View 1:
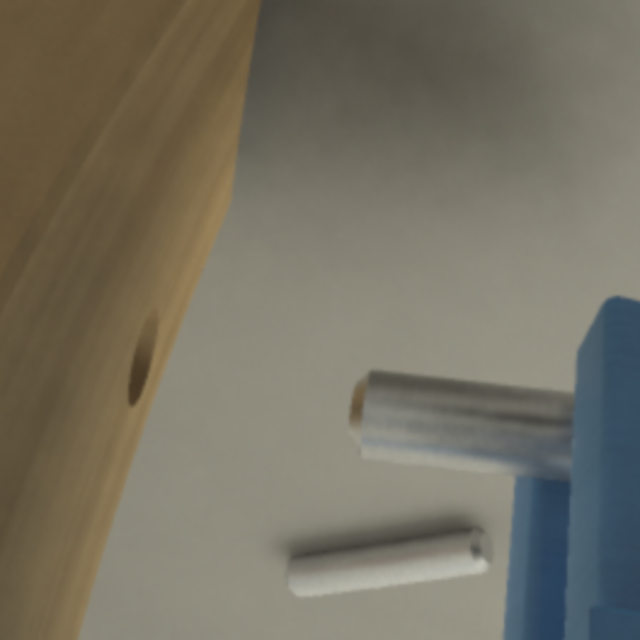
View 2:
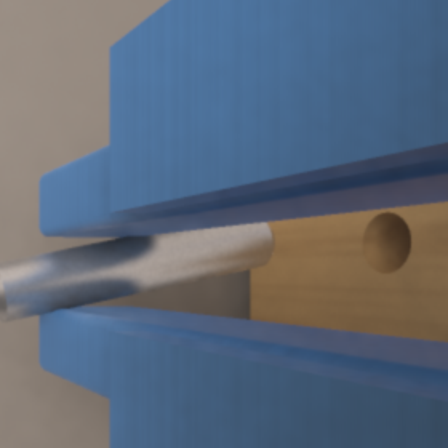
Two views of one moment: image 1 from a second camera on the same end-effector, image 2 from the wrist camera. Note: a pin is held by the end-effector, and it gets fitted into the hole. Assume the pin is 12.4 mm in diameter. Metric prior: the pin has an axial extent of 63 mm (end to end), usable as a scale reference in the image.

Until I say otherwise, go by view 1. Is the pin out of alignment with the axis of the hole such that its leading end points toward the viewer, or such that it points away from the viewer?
Away
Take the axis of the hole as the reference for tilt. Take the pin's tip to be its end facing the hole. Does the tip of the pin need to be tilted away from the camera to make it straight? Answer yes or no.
no
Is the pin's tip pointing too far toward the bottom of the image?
Yes
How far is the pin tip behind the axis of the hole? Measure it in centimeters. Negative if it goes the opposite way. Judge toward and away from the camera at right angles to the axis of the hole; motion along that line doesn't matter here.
+0.1
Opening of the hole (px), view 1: [143, 357]
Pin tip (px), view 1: [354, 412]
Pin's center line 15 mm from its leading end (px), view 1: [461, 424]
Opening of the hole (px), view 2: [385, 242]
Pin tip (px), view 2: [262, 237]
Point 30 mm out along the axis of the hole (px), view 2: [265, 242]
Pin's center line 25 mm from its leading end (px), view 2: [158, 259]
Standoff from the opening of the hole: 3.0 cm
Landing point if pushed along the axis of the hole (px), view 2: [384, 238]
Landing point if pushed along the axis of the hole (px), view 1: [144, 359]
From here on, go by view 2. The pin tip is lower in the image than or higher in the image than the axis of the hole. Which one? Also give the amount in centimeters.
0.1 cm higher
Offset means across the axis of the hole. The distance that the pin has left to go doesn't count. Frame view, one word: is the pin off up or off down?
up
